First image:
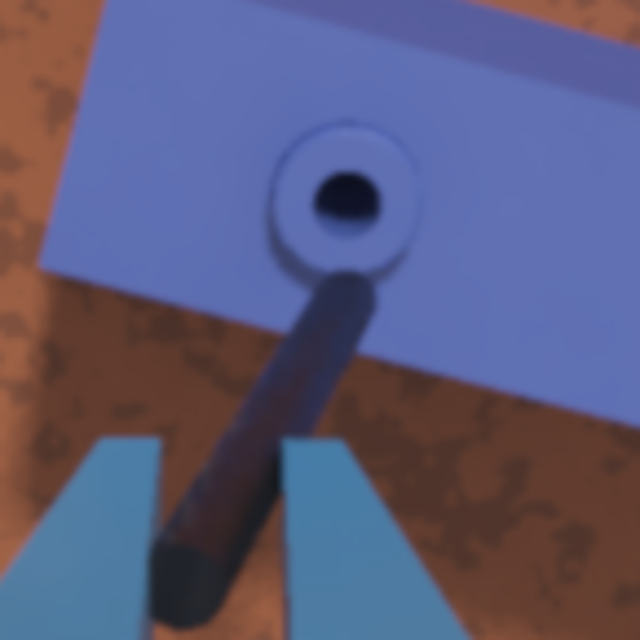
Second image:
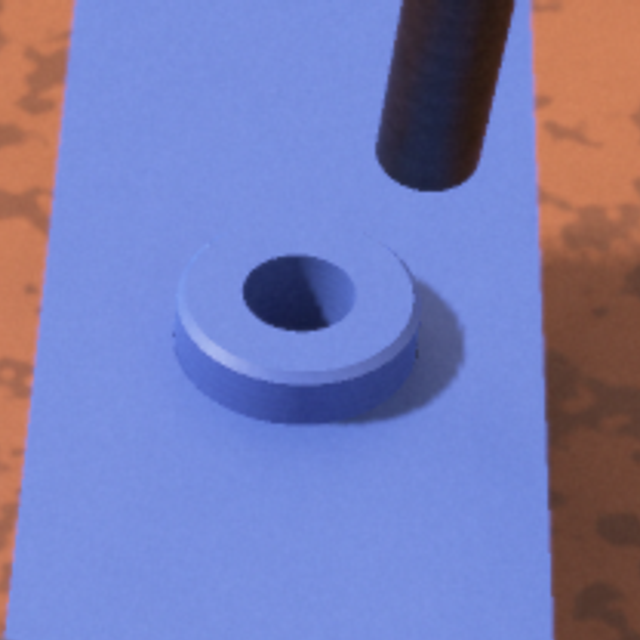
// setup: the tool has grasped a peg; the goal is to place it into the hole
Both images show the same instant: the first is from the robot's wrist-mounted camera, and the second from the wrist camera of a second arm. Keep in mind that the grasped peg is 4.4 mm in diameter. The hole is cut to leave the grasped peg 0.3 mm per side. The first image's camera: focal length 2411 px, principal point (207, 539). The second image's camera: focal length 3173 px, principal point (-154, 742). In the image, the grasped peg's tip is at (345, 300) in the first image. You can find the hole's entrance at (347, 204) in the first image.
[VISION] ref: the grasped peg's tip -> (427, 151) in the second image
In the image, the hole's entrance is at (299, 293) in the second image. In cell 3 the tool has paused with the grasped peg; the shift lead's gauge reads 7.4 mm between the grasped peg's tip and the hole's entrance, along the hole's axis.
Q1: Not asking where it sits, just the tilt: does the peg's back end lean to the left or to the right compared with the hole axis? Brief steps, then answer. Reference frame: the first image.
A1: Leading end at (345, 300)
50 mm back along its center line: (204, 546)
If it were straight, that would be at (384, 564)
The difference has a component of 179.7 px to the left
At about 20.33 px/mm, that's 179.7 / 20.33 = 8.8 mm
Its back end leans asin(8.8 / 50) = 10° that way, so its leading end points to the right
=> Left
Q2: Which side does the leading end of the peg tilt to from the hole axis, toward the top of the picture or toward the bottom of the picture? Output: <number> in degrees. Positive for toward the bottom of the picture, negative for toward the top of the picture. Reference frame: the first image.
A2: 1
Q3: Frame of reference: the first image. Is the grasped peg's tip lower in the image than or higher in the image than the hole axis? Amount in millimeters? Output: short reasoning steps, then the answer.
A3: Leading end at (345, 300), hole at (347, 204)
Gap along the axis ≈ 7.4 mm
Pushed straight in, it lands at (342, 273)
Its miss has a component of 68.4 px toward the bottom of the picture
Scale that way ≈ 13.71 px/mm
Offset = 68.4 / 13.71 = 5.0 mm
=> 5.0 mm lower
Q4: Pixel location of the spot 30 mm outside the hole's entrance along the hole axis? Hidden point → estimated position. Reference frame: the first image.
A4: (366, 317)
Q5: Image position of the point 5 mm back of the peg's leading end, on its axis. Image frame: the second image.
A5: (444, 70)
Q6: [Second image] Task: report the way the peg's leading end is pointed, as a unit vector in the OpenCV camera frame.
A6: [0.03, 0.49, 0.87]
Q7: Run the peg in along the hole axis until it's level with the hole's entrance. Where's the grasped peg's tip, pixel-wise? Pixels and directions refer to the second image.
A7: (411, 282)
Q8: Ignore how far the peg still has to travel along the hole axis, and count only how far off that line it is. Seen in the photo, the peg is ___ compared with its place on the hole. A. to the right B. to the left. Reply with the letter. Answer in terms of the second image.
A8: A
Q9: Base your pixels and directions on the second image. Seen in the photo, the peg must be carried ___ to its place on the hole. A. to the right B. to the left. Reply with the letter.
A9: B
